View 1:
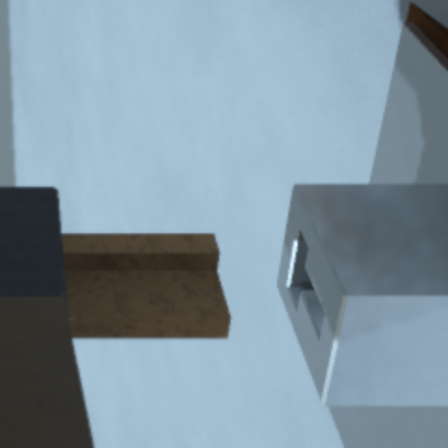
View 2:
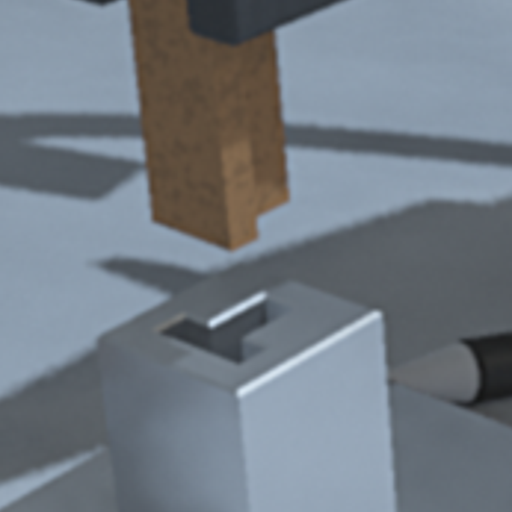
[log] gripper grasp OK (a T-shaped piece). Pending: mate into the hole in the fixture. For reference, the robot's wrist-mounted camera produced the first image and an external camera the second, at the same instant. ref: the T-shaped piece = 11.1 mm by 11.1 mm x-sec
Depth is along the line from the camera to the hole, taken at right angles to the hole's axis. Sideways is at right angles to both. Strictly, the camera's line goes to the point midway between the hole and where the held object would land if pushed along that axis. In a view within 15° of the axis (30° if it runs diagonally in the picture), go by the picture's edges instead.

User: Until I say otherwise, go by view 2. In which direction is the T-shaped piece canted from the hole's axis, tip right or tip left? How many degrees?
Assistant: 0°
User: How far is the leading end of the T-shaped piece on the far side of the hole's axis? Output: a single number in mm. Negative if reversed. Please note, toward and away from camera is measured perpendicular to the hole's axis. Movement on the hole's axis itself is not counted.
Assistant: -1
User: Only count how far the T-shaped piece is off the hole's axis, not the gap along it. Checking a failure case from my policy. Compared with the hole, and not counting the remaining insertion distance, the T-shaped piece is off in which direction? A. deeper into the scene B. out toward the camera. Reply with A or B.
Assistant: B
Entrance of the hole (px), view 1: (306, 289)
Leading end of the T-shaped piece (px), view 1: (219, 293)
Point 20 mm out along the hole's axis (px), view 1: (164, 289)
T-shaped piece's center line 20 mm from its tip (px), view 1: (78, 293)
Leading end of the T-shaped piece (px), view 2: (234, 216)
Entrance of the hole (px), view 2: (239, 322)
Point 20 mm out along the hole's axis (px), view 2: (221, 137)
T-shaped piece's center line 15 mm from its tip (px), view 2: (220, 72)
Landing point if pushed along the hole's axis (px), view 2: (244, 326)
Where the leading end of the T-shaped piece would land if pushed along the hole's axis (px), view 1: (304, 293)
